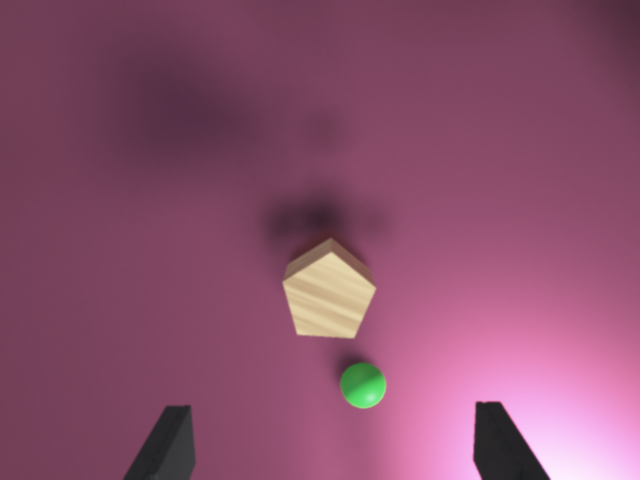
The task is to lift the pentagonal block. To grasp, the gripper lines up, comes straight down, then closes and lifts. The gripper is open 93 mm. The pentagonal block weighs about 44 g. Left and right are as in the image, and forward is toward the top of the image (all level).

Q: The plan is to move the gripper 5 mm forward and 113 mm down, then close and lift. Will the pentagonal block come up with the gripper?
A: No.
